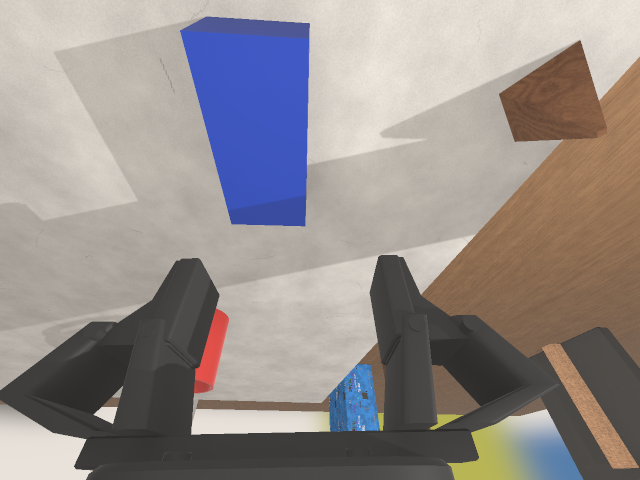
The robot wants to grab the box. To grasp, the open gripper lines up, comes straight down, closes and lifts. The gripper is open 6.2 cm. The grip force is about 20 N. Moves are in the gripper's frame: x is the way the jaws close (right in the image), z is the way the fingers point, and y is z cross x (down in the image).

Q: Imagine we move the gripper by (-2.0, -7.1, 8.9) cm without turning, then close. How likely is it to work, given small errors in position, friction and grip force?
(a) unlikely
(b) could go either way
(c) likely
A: b

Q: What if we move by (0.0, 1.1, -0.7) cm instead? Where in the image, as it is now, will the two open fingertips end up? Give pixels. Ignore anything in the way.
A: (215, 308) and (372, 306)

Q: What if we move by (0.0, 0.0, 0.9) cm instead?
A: (217, 259) and (369, 256)

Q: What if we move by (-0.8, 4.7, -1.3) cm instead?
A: (217, 357) and (347, 354)

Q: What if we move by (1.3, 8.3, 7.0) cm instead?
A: (283, 265) and (361, 264)

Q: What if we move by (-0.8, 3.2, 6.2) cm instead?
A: (240, 225) and (338, 224)

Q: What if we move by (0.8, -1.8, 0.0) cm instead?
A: (219, 246) and (406, 243)

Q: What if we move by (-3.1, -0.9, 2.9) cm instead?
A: (151, 210) and (295, 208)

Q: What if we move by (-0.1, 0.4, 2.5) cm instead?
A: (226, 237) and (361, 235)
